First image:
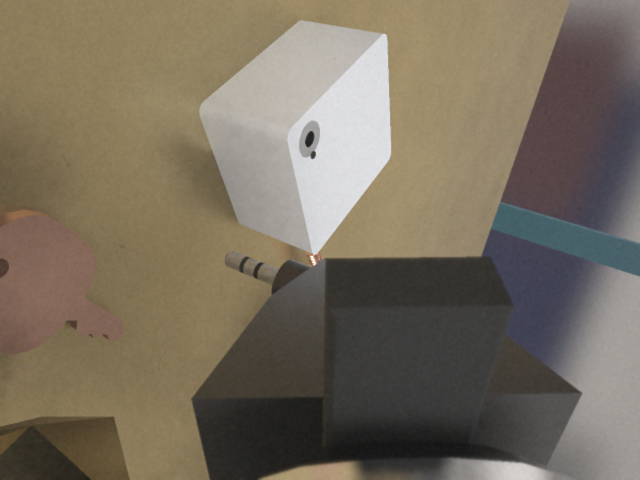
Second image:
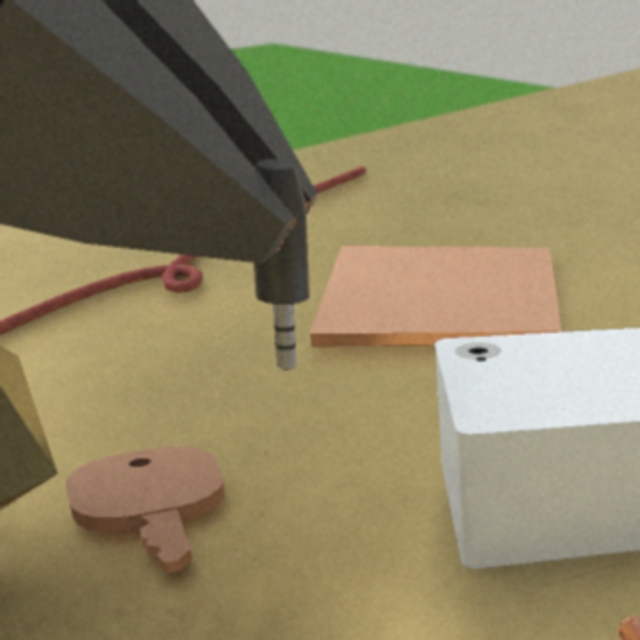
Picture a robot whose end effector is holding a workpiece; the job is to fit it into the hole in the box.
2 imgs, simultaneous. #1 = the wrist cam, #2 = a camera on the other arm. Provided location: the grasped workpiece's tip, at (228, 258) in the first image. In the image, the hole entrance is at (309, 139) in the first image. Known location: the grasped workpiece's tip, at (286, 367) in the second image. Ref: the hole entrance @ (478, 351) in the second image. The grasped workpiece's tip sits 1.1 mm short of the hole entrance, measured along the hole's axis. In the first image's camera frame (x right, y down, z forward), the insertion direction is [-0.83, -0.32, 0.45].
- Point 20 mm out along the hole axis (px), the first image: (385, 161)
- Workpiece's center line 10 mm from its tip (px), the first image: (267, 274)
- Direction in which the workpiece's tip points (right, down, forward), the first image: [-0.86, -0.31, 0.40]
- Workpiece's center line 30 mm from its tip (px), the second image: (278, 208)
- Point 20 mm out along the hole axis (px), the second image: (474, 252)
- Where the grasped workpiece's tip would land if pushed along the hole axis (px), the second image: (287, 373)
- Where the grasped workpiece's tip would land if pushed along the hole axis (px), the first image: (224, 256)
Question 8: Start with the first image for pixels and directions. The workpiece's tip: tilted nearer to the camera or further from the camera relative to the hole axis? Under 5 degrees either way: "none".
none
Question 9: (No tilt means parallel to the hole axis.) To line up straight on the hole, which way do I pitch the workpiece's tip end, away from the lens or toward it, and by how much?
Away from the lens, 3°
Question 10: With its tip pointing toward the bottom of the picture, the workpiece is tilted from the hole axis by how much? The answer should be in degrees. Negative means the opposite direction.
1
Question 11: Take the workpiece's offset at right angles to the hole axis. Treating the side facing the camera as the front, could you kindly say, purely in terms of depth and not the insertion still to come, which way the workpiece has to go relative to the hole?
Toward the back
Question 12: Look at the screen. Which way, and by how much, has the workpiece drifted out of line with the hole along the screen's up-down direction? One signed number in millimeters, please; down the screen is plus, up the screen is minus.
+31.1 mm
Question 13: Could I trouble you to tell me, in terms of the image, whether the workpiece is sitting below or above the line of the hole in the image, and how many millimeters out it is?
Below, 31.1 mm
